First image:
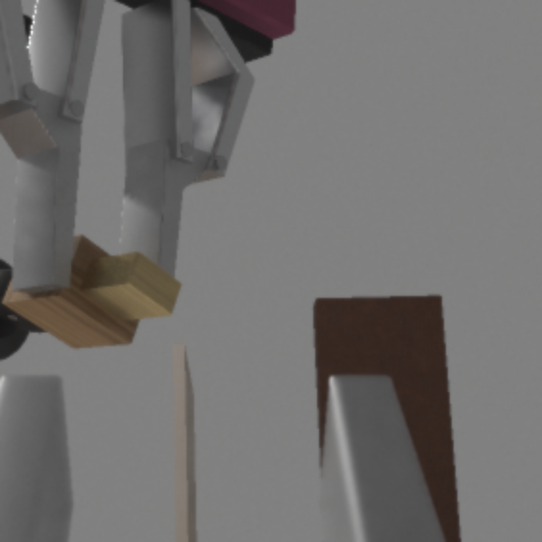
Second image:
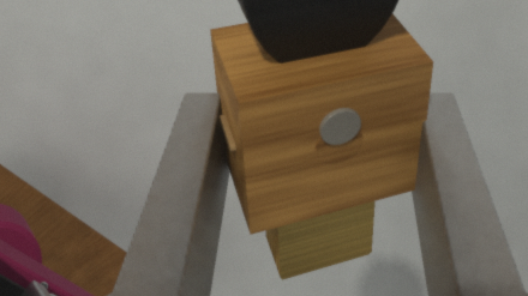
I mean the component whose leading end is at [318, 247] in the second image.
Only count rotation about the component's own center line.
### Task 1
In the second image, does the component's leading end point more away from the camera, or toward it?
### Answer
away
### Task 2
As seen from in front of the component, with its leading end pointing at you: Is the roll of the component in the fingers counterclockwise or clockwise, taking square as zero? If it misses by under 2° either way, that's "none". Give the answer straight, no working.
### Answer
clockwise
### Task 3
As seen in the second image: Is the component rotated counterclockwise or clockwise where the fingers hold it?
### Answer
counterclockwise
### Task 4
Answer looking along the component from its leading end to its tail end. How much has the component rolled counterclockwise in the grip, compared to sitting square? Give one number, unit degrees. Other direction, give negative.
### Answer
-19
